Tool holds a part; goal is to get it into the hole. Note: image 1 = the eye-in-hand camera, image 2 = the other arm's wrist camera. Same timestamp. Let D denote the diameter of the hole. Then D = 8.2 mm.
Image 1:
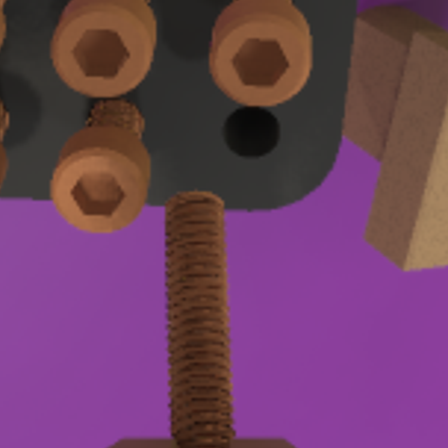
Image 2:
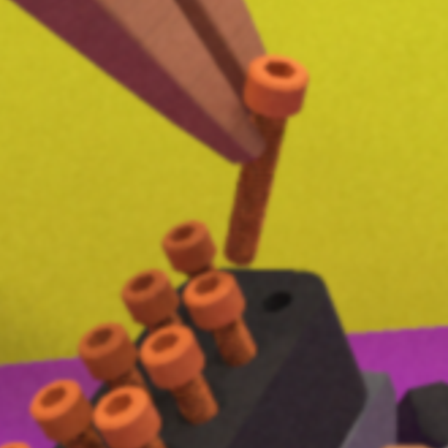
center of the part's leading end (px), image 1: (194, 205)
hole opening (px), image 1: (251, 132)
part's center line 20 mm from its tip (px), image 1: (199, 345)
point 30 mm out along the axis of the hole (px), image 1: (247, 235)
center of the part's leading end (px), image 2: (239, 255)
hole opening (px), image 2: (276, 302)
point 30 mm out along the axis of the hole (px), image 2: (233, 205)
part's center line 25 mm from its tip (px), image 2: (257, 174)
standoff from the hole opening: 0.020 m
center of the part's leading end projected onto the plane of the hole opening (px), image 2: (268, 320)
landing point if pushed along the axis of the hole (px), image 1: (202, 138)

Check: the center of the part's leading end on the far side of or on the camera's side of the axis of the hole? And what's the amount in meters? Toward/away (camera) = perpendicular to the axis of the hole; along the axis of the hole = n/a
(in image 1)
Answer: 0.001 m to the far side

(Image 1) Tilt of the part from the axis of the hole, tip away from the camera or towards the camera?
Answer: towards

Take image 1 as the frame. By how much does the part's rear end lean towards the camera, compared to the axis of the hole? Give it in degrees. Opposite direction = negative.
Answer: -31

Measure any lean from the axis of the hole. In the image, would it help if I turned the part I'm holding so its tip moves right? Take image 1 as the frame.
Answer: Yes

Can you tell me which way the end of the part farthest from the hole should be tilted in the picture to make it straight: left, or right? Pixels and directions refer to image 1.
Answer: Left
